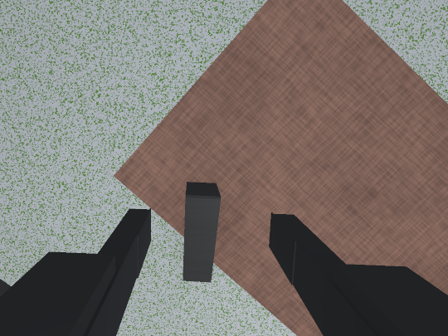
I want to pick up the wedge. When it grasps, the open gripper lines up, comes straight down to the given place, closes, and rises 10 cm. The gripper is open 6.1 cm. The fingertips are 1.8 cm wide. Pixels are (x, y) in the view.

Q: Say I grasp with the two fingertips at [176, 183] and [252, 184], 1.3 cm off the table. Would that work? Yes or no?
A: Yes
